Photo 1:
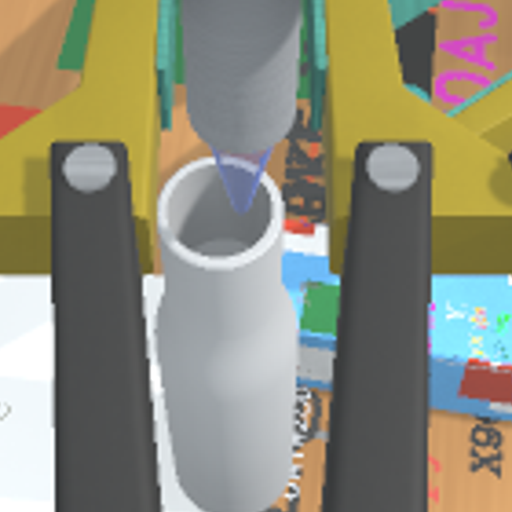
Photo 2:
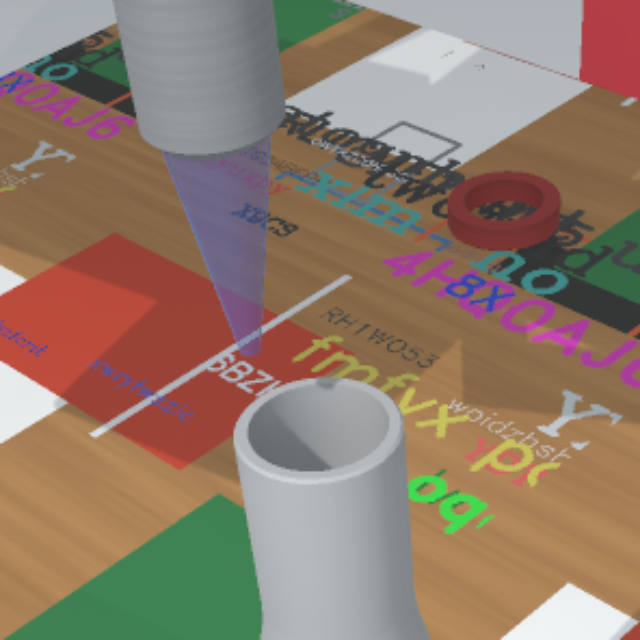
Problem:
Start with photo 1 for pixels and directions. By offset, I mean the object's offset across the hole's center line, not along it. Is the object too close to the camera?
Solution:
Yes.

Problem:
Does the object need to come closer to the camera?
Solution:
No.

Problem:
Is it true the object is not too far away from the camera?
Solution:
Yes

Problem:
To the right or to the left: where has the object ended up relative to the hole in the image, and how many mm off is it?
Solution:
To the right, 3 mm

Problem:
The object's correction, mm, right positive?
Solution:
-3 mm

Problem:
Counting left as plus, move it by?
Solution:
3 mm
